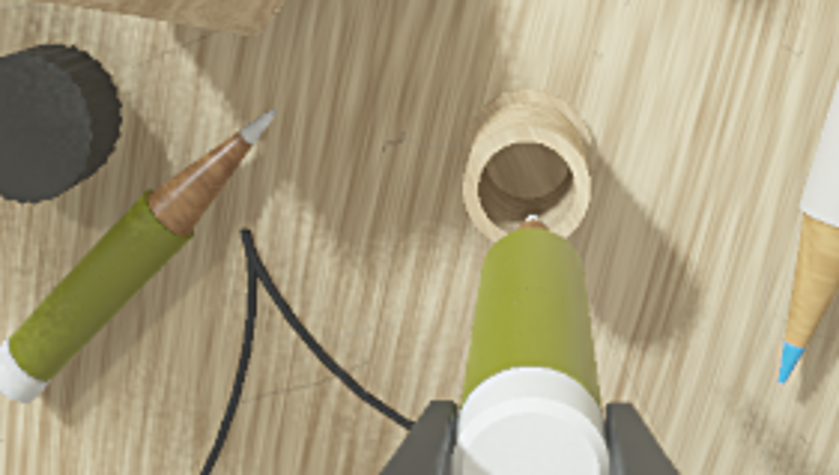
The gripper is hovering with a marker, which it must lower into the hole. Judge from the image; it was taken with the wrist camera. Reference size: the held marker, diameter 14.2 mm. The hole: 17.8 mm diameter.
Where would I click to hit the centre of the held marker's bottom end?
(533, 218)
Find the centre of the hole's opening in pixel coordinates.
(526, 189)
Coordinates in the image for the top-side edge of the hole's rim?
(526, 141)
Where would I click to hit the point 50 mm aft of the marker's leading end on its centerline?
(532, 321)
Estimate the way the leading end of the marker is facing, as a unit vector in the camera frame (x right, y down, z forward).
[0.01, -0.34, 0.94]
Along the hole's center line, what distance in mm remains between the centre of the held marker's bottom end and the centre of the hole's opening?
Hard to tell from nearly end-on: about 10 to 32 mm. A look from the side would settle it.
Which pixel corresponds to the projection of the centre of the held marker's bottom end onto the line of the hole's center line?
(525, 219)
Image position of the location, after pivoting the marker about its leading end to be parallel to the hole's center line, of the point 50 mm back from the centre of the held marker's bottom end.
(532, 321)
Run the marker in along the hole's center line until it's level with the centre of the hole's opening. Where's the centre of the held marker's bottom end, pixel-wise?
(533, 189)
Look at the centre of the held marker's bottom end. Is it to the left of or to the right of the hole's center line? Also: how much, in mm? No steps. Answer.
right, 1.2 mm
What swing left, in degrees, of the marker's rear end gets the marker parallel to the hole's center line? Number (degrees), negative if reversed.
0
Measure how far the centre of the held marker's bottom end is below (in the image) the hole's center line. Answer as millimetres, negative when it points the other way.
-0.1
